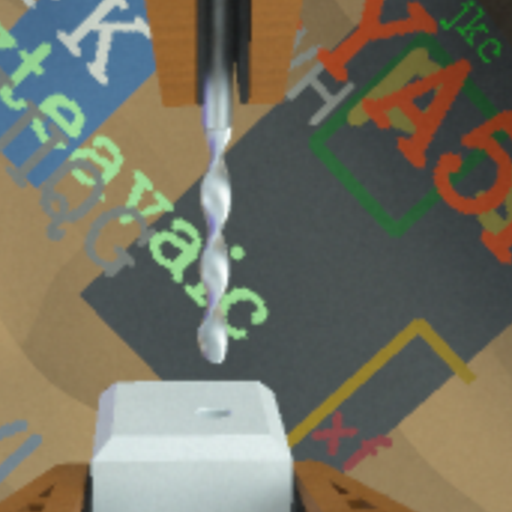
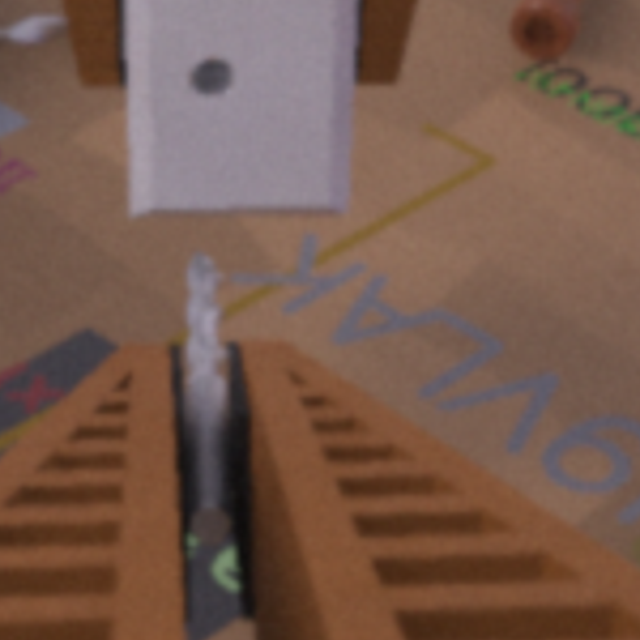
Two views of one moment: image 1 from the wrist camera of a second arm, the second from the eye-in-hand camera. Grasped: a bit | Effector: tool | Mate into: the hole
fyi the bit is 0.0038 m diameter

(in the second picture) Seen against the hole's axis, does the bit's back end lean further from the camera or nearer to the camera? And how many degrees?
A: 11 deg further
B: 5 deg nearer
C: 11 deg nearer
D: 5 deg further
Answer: C

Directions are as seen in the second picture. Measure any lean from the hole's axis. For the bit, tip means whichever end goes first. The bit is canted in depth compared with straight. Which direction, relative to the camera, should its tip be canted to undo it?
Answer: Toward the camera

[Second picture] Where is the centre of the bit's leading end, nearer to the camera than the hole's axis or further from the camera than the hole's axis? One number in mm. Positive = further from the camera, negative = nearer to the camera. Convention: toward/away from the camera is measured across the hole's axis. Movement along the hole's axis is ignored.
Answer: 20

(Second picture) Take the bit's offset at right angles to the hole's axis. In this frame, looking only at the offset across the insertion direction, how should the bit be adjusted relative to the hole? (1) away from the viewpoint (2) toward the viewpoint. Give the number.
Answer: 2

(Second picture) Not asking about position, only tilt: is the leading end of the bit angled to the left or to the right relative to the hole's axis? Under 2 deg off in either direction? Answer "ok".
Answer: ok

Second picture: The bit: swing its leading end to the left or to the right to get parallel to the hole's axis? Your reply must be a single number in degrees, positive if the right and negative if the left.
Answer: 0
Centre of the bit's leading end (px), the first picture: (212, 358)
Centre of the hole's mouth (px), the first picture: (213, 412)
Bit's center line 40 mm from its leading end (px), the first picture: (218, 41)
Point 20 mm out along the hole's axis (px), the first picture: (213, 239)
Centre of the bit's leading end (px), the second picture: (206, 267)
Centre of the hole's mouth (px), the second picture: (212, 79)
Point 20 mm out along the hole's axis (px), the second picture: (216, 185)
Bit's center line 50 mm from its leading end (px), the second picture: (209, 496)
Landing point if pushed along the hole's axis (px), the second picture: (206, 260)
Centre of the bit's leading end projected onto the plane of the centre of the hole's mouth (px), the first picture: (212, 368)
